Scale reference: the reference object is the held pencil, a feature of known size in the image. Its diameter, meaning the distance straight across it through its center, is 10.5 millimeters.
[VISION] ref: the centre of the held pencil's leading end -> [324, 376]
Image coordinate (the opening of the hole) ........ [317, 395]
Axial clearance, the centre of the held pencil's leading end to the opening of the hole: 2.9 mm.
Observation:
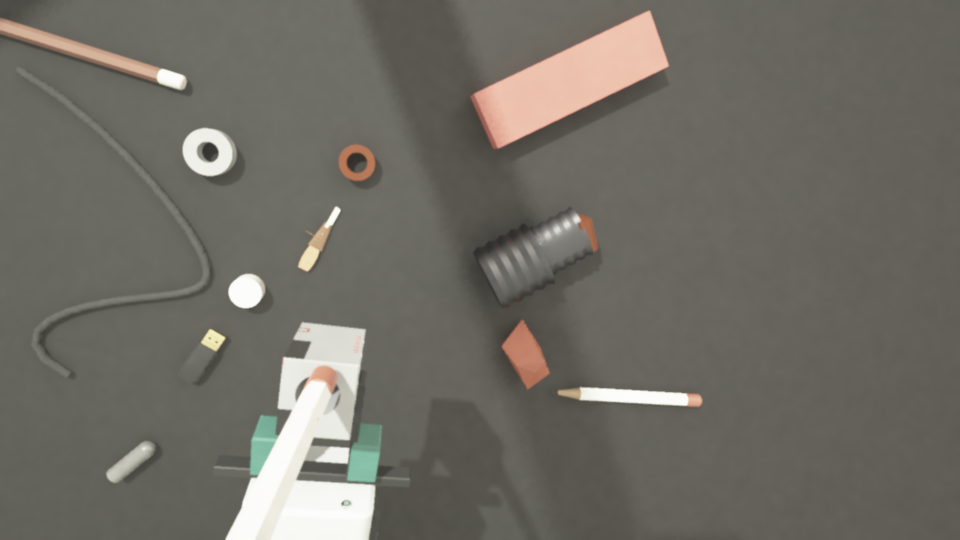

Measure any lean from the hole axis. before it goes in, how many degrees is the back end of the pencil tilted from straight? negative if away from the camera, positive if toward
-7°
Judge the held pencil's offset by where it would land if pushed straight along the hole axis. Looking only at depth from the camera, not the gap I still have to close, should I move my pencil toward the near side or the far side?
Toward the far side.
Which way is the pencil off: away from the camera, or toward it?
toward
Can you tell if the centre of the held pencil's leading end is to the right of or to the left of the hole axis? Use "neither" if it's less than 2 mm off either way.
neither
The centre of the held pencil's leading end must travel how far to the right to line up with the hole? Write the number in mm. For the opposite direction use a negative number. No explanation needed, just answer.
-0.4
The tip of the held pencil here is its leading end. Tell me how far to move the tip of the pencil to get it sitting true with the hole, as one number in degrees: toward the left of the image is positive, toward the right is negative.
4°
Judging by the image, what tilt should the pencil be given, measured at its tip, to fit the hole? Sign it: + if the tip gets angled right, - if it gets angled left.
-4°
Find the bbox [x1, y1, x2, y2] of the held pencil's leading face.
[314, 366, 335, 385]
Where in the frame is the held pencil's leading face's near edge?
[327, 366]
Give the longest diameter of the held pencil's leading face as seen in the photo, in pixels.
22
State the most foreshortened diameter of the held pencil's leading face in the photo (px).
19
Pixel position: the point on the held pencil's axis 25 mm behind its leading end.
[309, 409]
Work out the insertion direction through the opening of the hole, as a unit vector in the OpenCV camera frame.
[-0.15, -0.20, 0.97]
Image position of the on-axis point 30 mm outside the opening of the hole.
[306, 431]
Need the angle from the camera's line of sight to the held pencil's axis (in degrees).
30
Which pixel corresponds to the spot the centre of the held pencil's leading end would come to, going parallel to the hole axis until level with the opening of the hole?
[325, 373]
